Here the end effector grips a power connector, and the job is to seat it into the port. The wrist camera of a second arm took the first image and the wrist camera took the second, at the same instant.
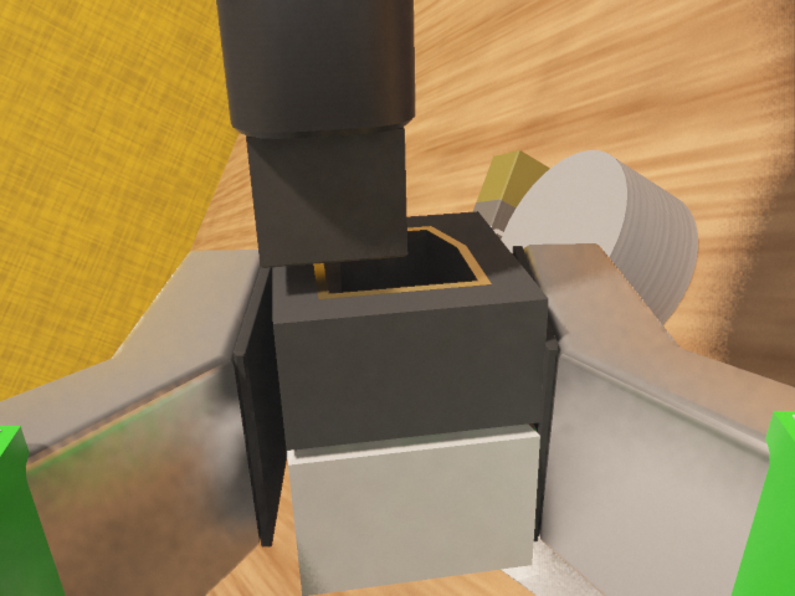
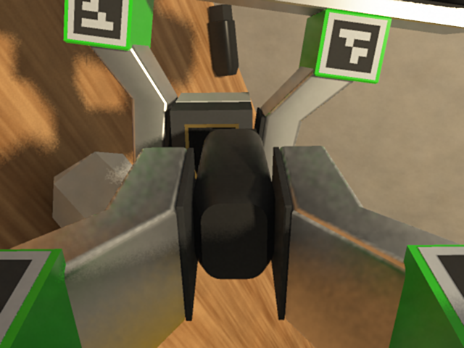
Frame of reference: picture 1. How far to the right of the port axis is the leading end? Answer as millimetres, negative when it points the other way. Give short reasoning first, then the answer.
Leading end at [329, 236], port at [392, 258]
Gap along the axis ≈ 2.9 mm
Pushed straight in, it lands at [331, 266]
Its miss has a component of 61.6 px to the left
Scale that way ≈ 10.87 px/mm
Offset = 61.6 / 10.87 = 5.7 mm
So: -5.7
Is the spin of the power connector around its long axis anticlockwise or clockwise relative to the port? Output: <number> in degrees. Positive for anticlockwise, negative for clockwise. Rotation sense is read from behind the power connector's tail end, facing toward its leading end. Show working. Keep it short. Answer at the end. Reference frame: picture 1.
Across its leading end, its midline runs from [261, 241] to [396, 231]
Matched to the port, that would run from [261, 241] to [396, 231]
So it's rolled about 0°
So: 0
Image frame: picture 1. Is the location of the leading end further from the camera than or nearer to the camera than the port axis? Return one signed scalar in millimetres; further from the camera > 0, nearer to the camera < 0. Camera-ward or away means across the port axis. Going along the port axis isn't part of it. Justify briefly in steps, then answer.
Picture 1: leading end at [329, 236], port at [392, 258]
Picture 2: leading end at [233, 152], port at [212, 151]
Let g be the gap along the axis, d the offset away from picture 1's camera, and s the offset to the right in picture 1
s ≈ -5.7 mm
In picture 1 it looks 2.1 mm out along the axis: 0.93 g + 0.37 d + 0.02 s = 2.1
In picture 2 it looks -0.7 mm out along the axis: 0.3 g + 0.95 d + 0.07 s = -0.7
Solving: g = 2.9 mm, d = -1.2 mm
So: -1.2
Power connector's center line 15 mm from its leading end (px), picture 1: [317, 62]
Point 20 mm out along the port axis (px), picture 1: [385, 31]
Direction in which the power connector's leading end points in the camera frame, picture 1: [0.03, 0.91, 0.42]
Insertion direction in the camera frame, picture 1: [0.03, 0.91, 0.42]
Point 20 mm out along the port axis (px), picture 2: [208, 176]
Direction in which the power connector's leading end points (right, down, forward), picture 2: [0.00, -0.34, 0.94]
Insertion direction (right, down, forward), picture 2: [0.00, -0.34, 0.94]
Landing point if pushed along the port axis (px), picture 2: [233, 149]
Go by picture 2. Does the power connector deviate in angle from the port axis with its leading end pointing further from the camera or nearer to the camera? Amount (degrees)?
0°
